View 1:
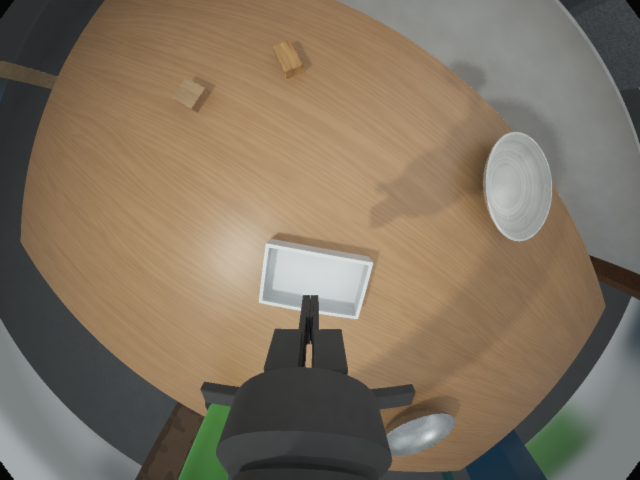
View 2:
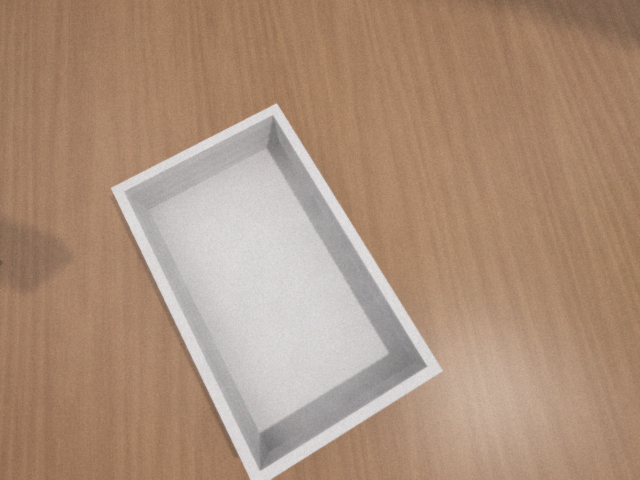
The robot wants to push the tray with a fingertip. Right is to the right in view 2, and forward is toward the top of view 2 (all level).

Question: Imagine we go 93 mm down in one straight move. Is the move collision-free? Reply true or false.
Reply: true
